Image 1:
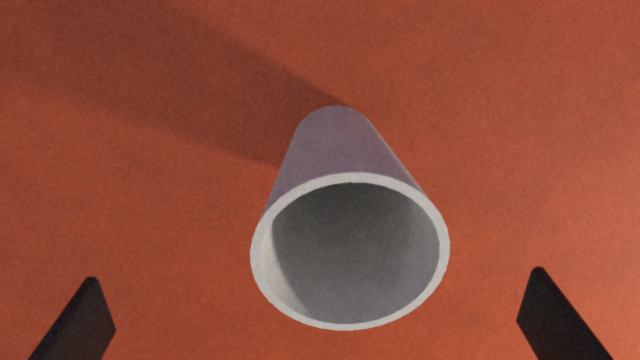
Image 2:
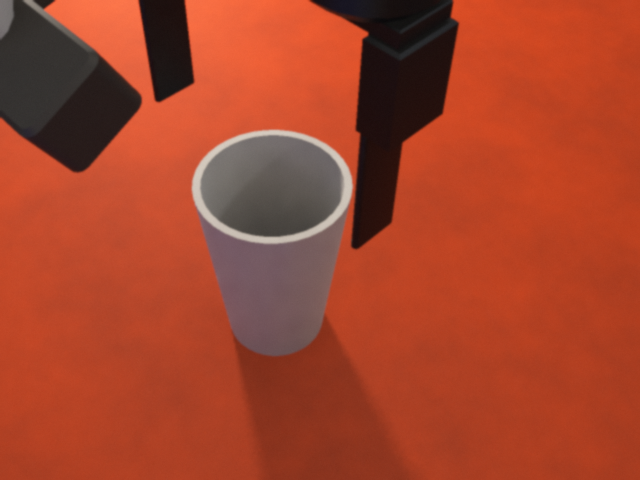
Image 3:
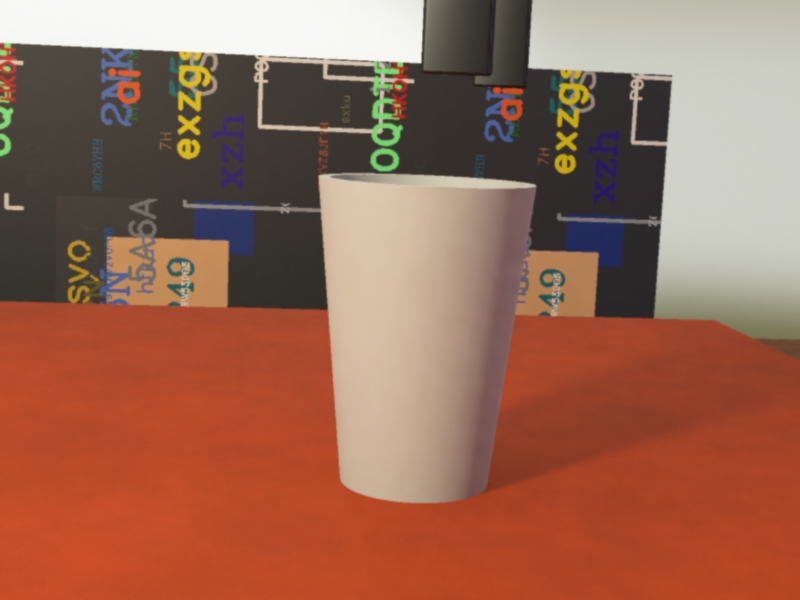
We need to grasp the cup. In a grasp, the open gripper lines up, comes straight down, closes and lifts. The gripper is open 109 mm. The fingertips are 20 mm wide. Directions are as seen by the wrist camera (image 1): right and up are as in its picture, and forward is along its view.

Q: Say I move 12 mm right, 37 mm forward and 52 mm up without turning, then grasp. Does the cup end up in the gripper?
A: No

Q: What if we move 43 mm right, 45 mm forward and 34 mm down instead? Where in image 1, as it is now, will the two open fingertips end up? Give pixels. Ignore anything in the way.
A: (287, 358) and (576, 350)

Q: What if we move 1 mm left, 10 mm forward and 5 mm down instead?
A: (123, 312) and (500, 303)

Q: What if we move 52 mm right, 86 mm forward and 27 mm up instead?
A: (313, 191) and (539, 186)

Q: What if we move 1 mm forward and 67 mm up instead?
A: (111, 50) and (519, 44)
